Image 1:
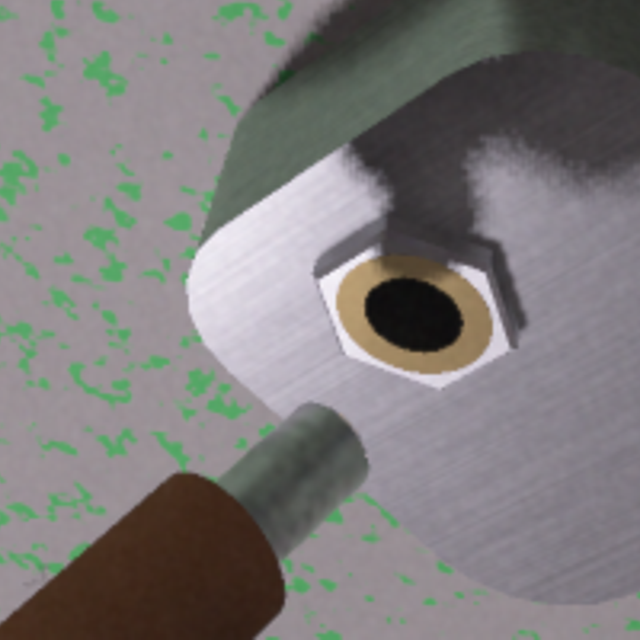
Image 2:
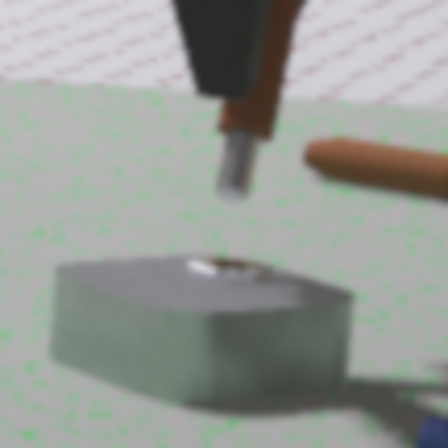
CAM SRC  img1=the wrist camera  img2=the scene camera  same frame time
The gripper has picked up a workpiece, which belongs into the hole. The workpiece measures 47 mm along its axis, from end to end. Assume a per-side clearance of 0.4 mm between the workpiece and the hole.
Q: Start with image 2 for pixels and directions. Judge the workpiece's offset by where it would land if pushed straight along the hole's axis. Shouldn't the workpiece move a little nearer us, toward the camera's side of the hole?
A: Yes
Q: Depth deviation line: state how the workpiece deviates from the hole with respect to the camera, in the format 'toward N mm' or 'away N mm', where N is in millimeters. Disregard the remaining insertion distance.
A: away 3 mm
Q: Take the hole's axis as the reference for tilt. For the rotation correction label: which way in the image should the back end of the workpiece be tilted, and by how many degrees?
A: Left, 7°
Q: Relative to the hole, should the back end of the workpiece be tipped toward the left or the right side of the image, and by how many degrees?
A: Toward the left side, 7 degrees
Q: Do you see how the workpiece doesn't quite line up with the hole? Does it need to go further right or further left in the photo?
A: It needs to go further right.
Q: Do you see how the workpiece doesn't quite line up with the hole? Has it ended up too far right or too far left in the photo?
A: It's ended up too far left.
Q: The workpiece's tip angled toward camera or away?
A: toward
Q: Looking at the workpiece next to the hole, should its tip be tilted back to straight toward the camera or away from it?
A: Its tip should be tilted back away from the camera.
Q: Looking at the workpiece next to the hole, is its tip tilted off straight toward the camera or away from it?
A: Its tip is tilted off toward the camera.
